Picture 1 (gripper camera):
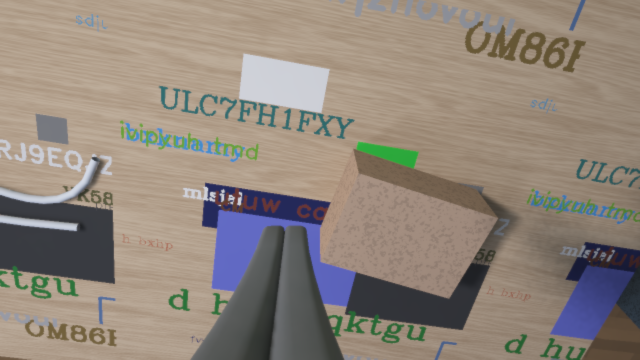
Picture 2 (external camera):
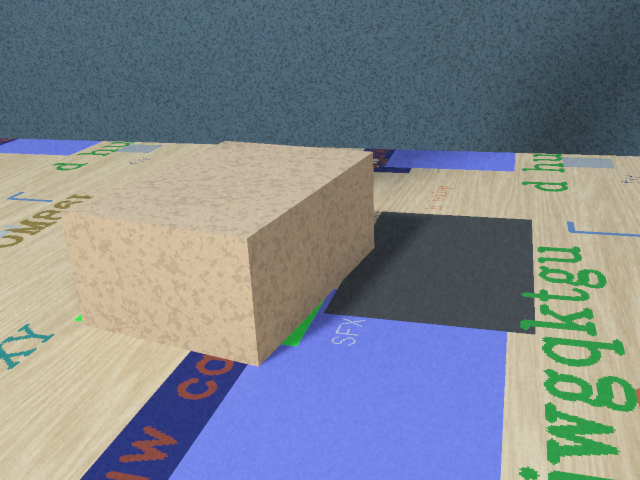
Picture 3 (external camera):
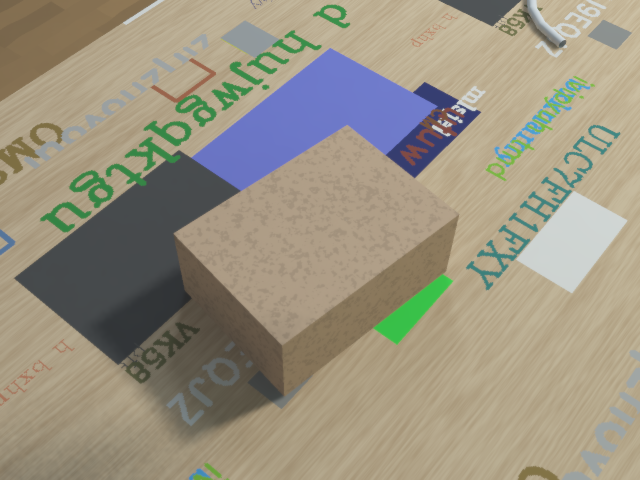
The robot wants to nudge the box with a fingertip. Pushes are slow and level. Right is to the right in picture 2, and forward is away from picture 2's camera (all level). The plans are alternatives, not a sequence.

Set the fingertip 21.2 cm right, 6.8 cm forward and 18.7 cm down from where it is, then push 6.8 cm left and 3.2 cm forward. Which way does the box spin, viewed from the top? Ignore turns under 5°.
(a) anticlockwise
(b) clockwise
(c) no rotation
a

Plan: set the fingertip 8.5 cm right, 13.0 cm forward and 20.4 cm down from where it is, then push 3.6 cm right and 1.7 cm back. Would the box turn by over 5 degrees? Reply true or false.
true

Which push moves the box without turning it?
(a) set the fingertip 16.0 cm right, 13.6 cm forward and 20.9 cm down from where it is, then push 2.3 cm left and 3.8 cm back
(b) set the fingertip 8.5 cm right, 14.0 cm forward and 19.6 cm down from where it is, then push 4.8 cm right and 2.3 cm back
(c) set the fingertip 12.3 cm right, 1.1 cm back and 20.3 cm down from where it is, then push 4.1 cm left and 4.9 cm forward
(a)

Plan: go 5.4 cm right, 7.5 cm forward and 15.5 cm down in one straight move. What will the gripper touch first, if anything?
Nothing

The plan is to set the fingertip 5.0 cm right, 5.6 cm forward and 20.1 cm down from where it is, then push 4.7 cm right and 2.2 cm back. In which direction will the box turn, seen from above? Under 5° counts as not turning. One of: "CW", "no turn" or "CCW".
CCW

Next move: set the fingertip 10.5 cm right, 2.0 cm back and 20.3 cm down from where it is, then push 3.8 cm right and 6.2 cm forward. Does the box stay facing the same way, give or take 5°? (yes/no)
no

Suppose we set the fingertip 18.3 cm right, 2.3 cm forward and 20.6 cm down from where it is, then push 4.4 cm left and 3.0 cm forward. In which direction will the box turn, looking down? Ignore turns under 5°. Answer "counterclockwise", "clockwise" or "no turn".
no turn

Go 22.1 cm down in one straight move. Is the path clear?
No.

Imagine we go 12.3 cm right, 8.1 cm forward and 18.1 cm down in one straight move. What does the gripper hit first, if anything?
The box
